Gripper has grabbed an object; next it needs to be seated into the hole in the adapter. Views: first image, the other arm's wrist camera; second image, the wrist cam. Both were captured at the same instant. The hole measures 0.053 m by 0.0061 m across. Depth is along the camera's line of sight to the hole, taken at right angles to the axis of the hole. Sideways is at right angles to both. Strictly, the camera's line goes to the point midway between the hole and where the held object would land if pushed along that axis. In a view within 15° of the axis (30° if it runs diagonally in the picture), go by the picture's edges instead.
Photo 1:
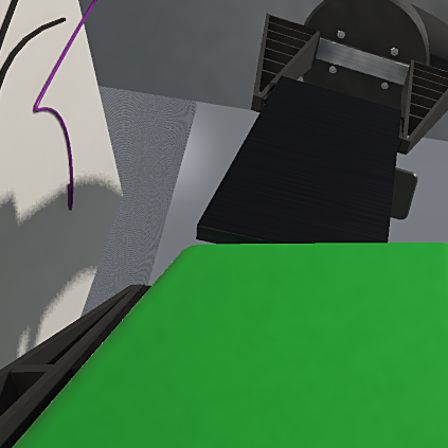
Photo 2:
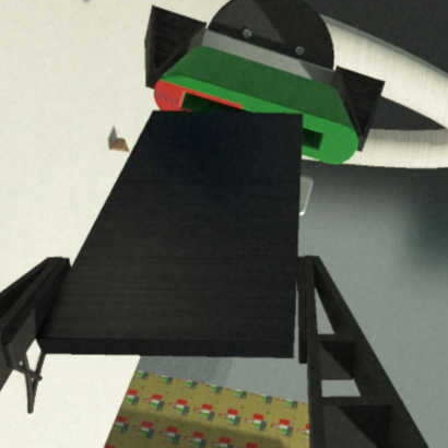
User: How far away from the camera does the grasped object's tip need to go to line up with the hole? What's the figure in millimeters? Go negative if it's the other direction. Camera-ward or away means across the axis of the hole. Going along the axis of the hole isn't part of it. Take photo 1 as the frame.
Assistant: -4

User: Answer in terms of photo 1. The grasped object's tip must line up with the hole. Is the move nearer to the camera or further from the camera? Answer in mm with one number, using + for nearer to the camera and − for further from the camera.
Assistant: 4

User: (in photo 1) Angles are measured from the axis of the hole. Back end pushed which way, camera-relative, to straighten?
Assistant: Away from the camera.

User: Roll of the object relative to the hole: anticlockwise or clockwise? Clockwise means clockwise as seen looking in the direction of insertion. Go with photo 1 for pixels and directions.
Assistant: anticlockwise
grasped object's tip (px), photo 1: (292, 254)
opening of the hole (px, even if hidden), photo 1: (316, 267)
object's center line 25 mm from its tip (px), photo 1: (309, 199)
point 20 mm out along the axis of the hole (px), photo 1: (329, 232)
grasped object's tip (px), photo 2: (228, 118)
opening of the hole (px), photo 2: (252, 120)
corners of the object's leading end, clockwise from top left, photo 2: (152, 109), (303, 112), (303, 126), (155, 123)
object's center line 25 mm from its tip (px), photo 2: (218, 157)
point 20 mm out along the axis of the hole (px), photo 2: (249, 136)
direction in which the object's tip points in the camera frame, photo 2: [0.00, -0.58, 0.81]
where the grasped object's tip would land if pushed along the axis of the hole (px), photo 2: (231, 111)
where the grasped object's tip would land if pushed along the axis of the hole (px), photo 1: (285, 271)

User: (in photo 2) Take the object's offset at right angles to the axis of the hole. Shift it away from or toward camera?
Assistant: Away
